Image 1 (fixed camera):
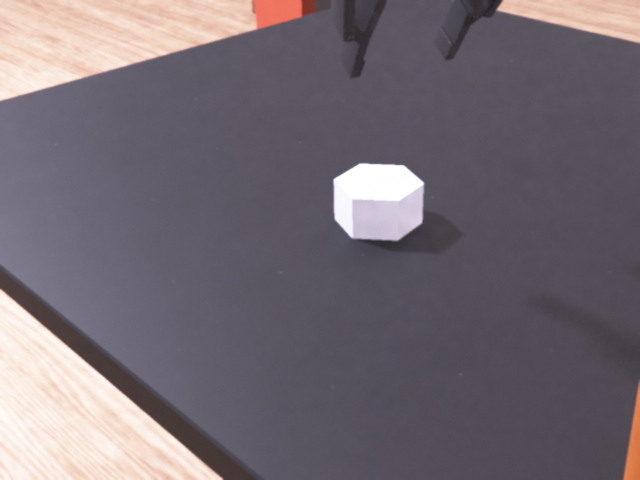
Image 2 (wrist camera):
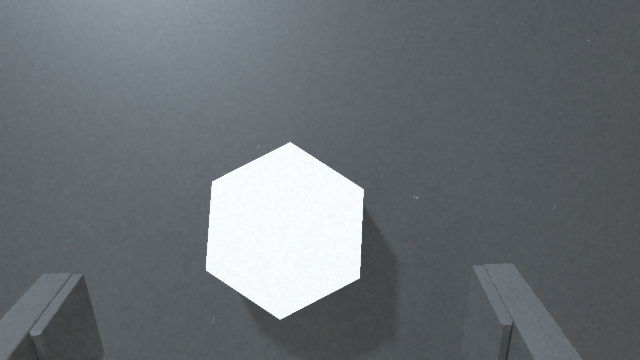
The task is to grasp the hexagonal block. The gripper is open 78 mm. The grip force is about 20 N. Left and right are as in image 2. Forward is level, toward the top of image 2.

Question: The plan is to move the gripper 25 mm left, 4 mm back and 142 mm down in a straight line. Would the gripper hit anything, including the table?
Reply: Yes
